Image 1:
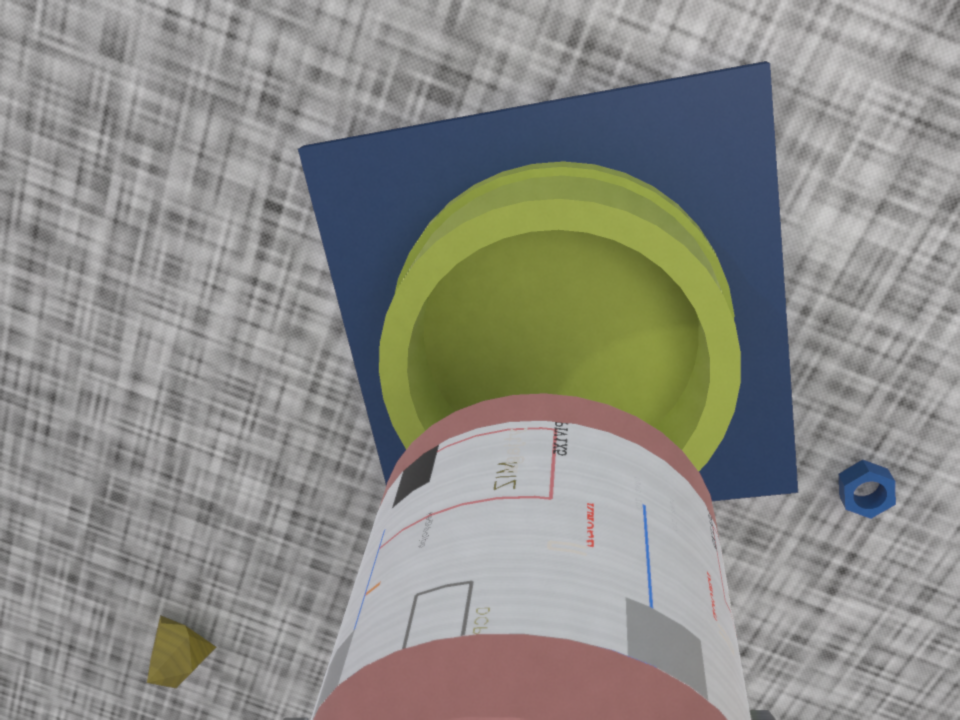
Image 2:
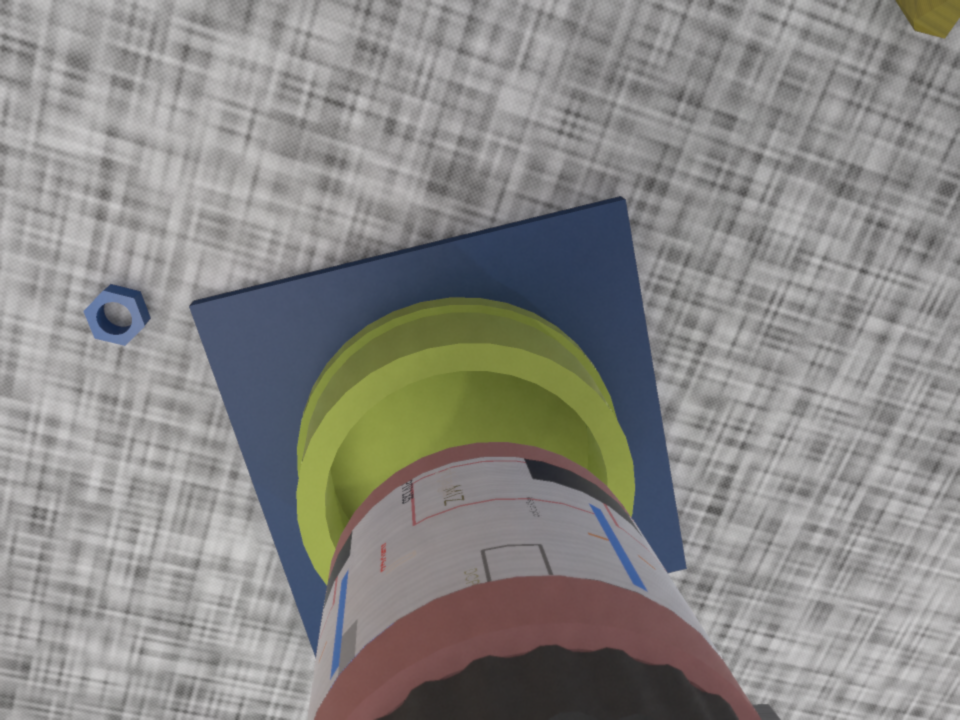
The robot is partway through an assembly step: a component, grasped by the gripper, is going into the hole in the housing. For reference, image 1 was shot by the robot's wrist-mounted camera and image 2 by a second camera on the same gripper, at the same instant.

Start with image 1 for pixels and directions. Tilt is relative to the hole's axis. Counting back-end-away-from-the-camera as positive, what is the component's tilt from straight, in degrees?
6.9 degrees
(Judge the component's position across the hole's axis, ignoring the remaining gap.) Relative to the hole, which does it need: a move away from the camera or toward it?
toward
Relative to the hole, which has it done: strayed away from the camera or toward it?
away
